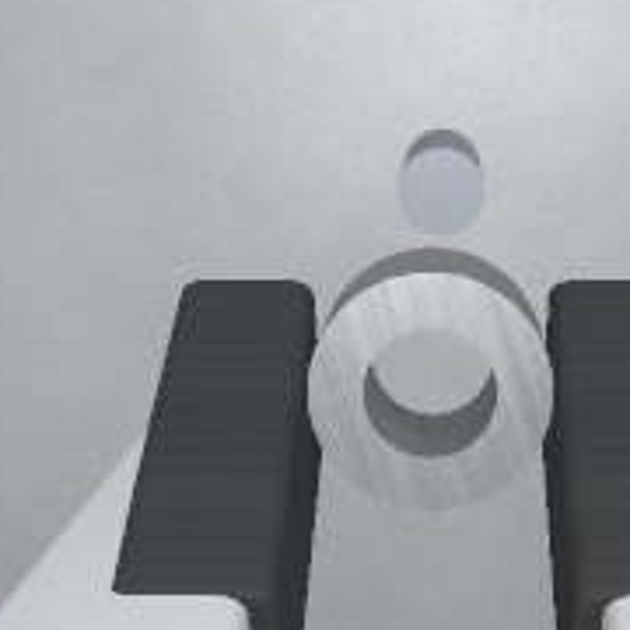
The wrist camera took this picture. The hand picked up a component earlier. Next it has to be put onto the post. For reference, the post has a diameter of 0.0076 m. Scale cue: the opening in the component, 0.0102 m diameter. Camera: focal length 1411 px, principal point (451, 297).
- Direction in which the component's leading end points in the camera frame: [0.00, -0.19, 0.98]
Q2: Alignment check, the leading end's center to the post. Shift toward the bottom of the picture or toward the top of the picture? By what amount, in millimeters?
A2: Up, 13 mm
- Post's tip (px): (440, 192)
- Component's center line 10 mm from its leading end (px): (430, 386)
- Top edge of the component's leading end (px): (432, 246)
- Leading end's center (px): (432, 356)
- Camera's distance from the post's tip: 12.1 cm
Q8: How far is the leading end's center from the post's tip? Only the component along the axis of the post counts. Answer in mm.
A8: Hard to tell from nearly end-on: roughly 0 to 8 mm. A look from the side would help.
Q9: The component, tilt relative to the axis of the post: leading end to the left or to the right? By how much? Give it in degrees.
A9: 0°
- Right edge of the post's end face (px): (484, 192)
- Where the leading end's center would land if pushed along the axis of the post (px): (433, 342)
